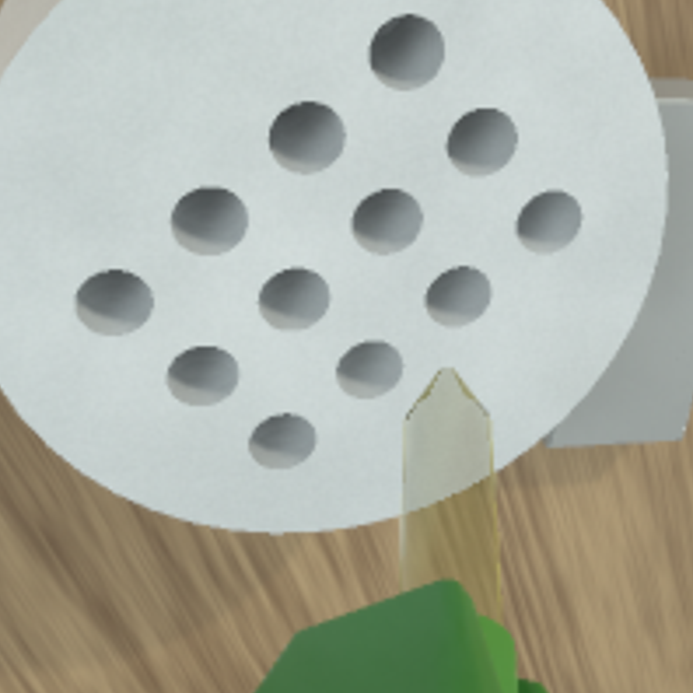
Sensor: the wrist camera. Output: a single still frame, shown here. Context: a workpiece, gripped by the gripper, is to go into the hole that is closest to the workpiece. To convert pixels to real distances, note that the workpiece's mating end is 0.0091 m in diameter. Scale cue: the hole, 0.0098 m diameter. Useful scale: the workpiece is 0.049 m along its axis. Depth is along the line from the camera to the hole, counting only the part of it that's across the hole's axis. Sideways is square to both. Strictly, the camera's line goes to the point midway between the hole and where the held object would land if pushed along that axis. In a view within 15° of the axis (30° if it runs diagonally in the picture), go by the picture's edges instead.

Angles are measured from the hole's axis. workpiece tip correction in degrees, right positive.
-17
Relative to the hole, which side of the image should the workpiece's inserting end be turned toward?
Left
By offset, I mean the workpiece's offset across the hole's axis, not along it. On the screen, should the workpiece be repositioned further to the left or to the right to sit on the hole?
It should be repositioned further to the right.
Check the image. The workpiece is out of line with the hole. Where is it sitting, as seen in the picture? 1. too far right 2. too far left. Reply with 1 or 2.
2
